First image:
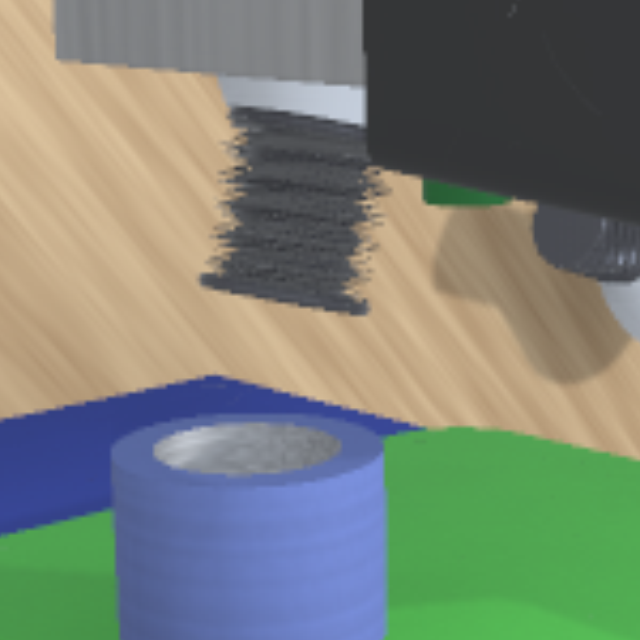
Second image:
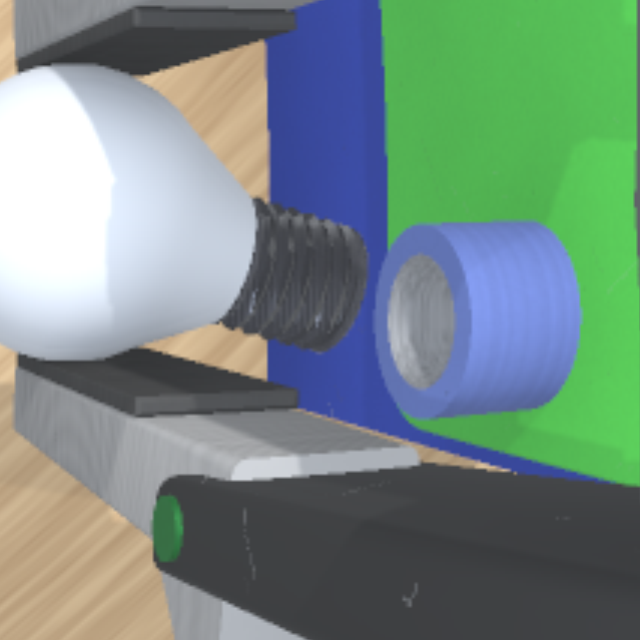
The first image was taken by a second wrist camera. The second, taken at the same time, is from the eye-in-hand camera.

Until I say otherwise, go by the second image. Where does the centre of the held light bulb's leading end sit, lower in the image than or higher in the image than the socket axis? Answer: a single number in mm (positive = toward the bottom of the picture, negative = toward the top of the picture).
-4
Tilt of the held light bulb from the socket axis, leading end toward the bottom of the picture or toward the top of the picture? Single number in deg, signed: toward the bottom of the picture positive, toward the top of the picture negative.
16
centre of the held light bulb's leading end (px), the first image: (282, 301)
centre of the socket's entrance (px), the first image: (247, 447)
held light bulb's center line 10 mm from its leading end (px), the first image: (306, 174)
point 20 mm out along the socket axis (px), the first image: (240, 191)
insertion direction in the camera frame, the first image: [0.03, 1.00, 0.02]
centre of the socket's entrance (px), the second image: (420, 321)
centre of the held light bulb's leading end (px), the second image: (336, 290)
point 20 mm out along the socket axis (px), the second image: (260, 329)
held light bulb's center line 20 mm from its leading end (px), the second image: (173, 242)
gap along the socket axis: 11 mm
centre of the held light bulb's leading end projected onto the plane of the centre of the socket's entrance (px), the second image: (421, 287)
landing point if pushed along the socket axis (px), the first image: (286, 439)
